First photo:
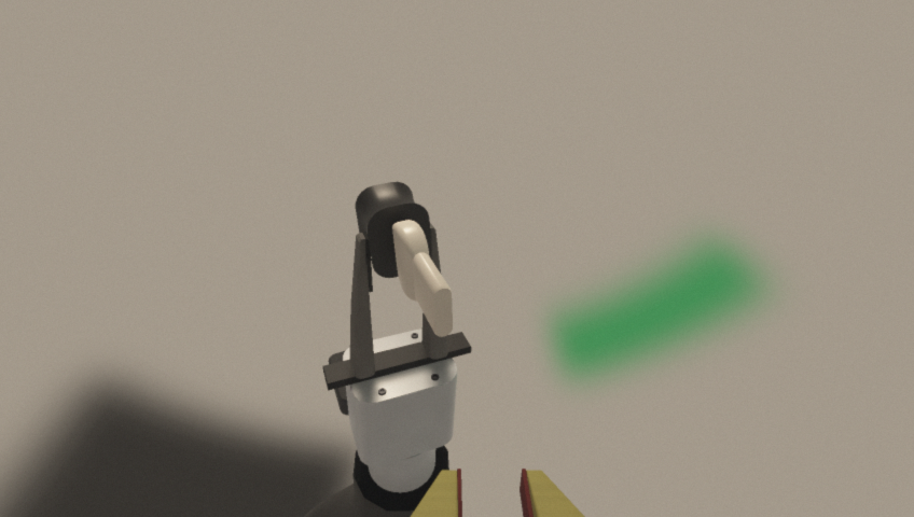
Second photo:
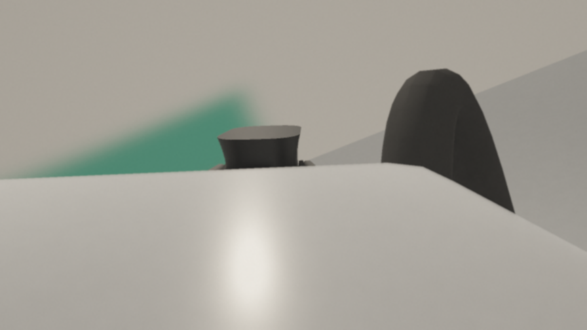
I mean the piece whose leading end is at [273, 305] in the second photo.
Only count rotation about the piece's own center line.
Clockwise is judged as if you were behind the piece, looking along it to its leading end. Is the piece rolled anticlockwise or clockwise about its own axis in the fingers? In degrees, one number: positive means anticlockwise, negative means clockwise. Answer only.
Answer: -4.4

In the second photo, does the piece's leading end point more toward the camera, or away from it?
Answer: away
